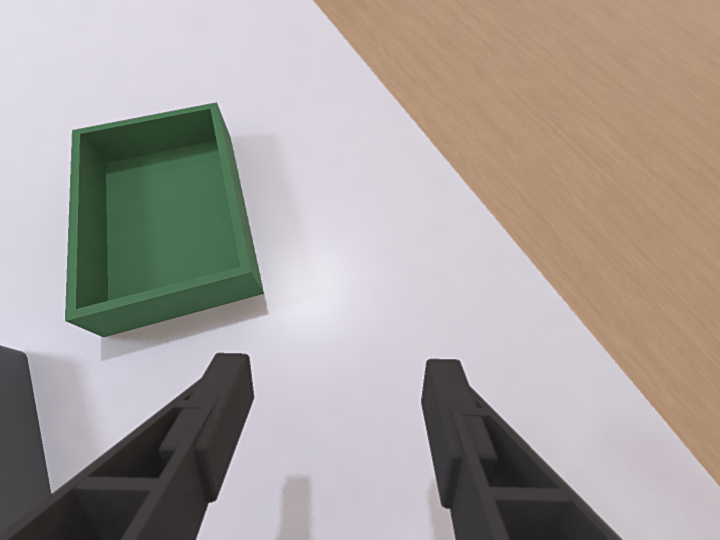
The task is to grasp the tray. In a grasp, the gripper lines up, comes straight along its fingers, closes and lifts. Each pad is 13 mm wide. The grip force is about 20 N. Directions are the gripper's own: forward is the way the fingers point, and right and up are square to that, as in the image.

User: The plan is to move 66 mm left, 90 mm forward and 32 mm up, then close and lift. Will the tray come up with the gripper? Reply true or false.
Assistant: false

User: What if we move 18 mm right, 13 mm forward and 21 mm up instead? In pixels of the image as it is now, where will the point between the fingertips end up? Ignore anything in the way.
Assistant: [406, 289]

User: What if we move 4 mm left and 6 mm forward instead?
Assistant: [326, 363]
